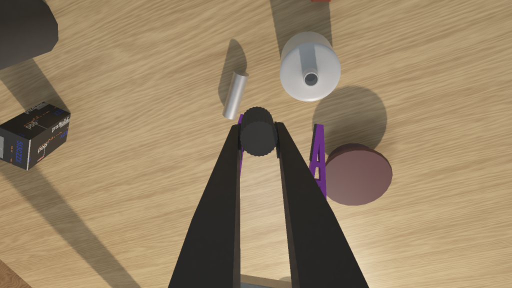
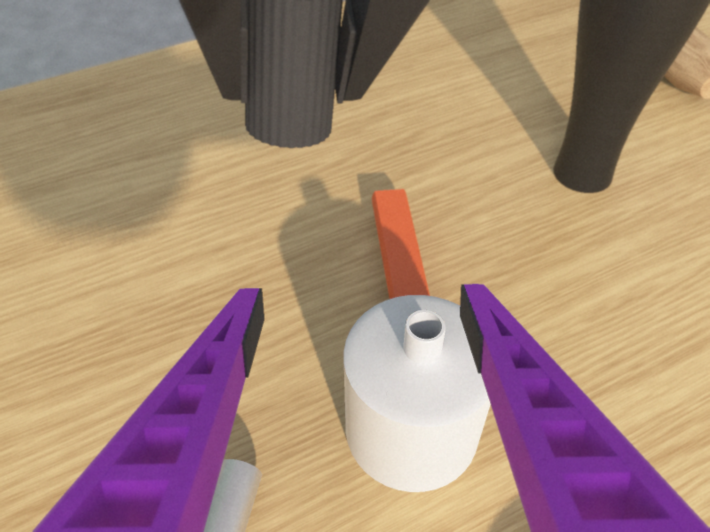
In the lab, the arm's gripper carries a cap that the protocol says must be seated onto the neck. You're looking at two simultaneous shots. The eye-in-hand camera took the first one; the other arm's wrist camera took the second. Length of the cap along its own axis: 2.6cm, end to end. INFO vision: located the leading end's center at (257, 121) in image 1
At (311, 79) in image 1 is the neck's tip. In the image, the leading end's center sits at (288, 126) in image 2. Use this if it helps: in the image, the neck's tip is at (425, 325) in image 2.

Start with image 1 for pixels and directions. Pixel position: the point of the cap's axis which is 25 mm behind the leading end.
(258, 138)

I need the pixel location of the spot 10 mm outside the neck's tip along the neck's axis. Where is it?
(312, 84)

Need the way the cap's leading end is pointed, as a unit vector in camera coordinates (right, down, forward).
[-0.03, -0.35, 0.94]

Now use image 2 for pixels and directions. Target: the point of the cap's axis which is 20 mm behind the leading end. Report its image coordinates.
(293, 19)

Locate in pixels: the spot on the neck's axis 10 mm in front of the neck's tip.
(428, 302)

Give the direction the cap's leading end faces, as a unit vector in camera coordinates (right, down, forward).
[-0.10, 0.77, 0.63]

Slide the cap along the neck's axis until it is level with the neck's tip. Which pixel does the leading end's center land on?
(309, 337)

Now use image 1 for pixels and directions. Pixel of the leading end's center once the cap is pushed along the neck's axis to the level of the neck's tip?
(266, 79)

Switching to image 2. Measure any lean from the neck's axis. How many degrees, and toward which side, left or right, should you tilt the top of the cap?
6 degrees, left

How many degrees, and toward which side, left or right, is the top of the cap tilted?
6 degrees, right

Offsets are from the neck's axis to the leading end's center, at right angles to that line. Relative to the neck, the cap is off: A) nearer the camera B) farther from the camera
A

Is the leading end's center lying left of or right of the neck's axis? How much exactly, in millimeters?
left, 31.0 mm

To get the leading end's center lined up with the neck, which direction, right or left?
right

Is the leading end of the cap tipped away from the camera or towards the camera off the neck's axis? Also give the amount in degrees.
towards, 10 deg

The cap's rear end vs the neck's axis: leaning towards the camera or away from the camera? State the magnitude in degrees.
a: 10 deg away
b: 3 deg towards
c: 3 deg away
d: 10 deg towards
a
